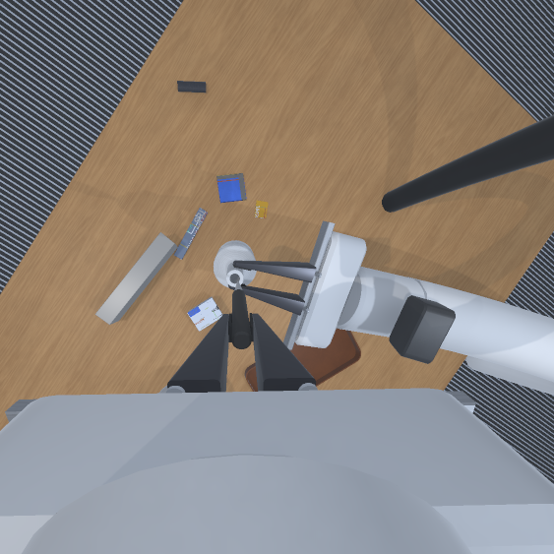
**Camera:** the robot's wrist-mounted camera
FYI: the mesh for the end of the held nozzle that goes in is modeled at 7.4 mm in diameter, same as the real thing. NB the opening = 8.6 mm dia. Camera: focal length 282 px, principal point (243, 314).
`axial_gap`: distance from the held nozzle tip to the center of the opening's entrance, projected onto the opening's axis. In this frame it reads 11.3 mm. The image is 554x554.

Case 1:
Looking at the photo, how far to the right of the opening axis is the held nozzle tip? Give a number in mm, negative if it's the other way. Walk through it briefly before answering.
Tip at (237, 281), opening at (234, 278)
Gap along the axis ≈ 11.3 mm
Pushed straight in, it lands at (237, 278)
Its miss has a component of 3.0 px right
Scale that way ≈ 1.2 px/mm
Offset = 3.0 / 1.2 = 2.5 mm
So: 2.5
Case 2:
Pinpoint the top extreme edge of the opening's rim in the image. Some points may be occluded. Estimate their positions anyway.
(234, 273)
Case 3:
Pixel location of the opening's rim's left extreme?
(229, 278)
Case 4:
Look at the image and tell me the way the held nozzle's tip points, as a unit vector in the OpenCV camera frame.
[-0.03, -0.35, 0.93]
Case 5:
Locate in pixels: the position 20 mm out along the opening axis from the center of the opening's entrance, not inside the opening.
(234, 284)
